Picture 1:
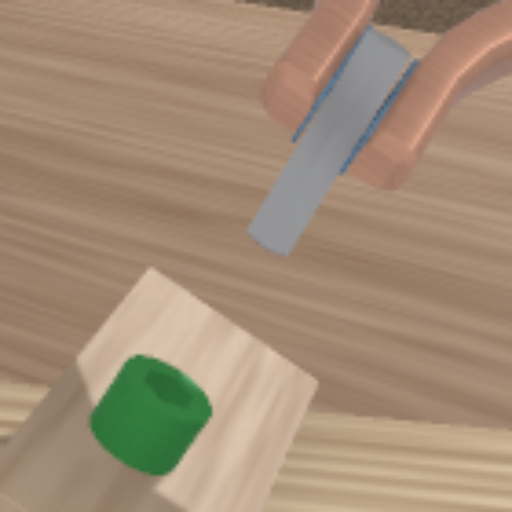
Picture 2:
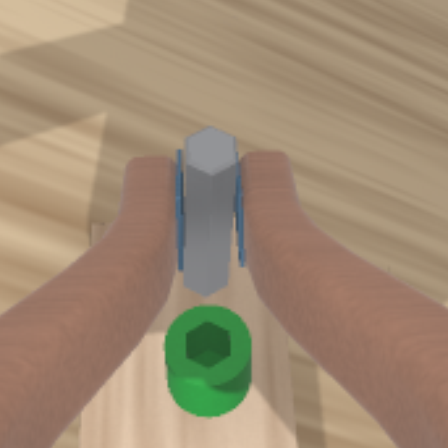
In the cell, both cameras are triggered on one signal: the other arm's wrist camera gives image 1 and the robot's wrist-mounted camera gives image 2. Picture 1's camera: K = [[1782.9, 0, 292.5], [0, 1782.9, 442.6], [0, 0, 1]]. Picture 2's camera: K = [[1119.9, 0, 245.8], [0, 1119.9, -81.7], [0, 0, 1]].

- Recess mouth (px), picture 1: [168, 388]
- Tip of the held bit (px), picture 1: [267, 242]
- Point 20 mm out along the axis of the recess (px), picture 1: [243, 280]
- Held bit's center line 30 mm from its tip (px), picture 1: [382, 54]
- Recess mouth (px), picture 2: [207, 344]
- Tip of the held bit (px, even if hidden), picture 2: [205, 275]
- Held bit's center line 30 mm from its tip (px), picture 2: [211, 156]
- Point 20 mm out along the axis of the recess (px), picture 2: [204, 274]
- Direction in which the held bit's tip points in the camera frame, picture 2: [-0.05, 0.72, 0.69]
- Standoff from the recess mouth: 25.2 mm
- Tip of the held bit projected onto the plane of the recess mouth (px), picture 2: [209, 363]
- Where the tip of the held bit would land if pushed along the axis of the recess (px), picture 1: [173, 379]
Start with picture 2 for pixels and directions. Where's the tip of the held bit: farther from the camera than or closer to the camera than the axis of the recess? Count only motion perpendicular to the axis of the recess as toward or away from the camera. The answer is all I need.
Closer
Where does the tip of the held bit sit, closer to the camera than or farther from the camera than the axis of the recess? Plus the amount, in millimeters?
Closer, 3.4 mm
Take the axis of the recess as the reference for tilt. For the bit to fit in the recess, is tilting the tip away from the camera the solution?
No
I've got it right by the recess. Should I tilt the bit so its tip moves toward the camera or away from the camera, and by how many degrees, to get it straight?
Tip toward the camera, 4°
